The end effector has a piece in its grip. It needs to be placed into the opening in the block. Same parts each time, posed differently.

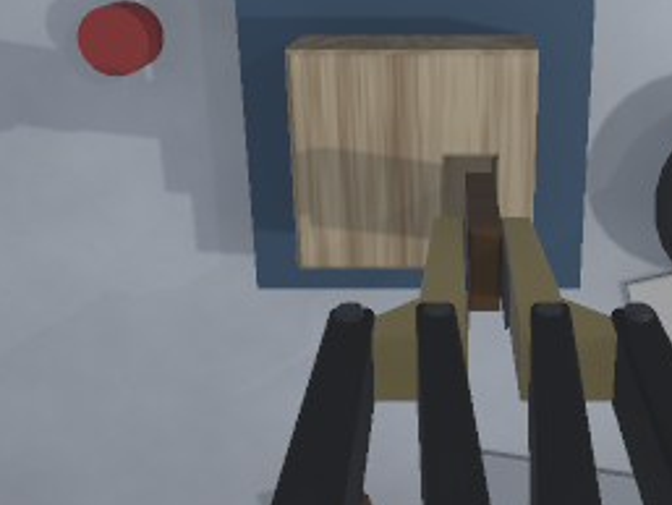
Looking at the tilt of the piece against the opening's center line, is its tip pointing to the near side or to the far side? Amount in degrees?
0 deg
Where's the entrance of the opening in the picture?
(469, 204)

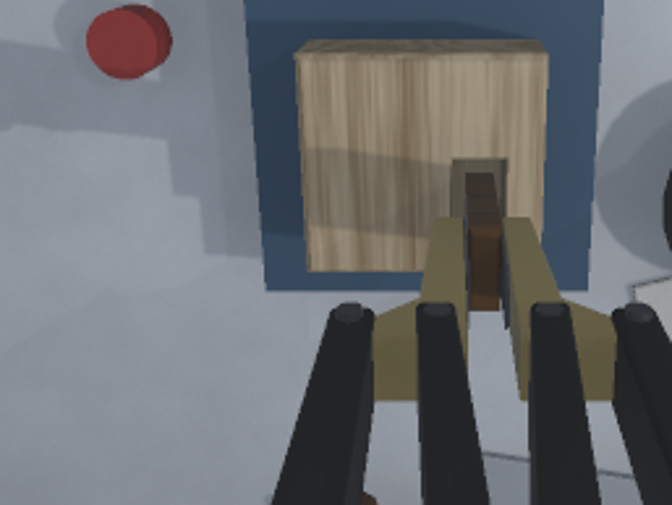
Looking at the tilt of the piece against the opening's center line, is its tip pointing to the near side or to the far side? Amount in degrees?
0 deg
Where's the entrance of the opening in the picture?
(478, 207)
